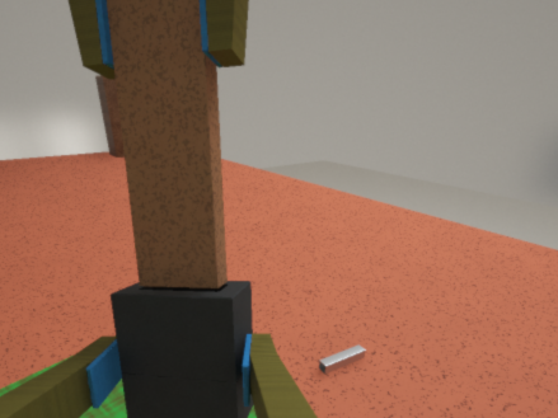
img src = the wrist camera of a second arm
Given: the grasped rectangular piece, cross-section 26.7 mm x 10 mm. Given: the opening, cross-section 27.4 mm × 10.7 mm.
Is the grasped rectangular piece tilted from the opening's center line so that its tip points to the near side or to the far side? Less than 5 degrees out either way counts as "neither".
neither
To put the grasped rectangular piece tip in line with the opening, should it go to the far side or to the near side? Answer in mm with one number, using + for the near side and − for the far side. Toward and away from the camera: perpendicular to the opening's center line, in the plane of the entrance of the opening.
0.0
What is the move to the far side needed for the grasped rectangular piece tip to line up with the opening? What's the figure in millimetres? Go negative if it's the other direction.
0.0
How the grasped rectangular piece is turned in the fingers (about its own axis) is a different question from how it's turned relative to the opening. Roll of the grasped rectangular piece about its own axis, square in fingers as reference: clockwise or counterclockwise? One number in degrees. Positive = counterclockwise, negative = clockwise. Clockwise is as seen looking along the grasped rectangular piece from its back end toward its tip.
0
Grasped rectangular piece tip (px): (183, 283)
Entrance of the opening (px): (184, 286)
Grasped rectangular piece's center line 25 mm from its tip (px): (177, 204)
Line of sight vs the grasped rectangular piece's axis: 78 degrees
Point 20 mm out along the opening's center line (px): (179, 224)
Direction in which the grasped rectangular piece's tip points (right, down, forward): [0.02, 0.96, 0.28]
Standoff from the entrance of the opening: 1.1 mm
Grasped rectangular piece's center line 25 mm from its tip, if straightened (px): (177, 204)
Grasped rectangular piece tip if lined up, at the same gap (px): (183, 283)
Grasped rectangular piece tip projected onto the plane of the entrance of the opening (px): (184, 286)
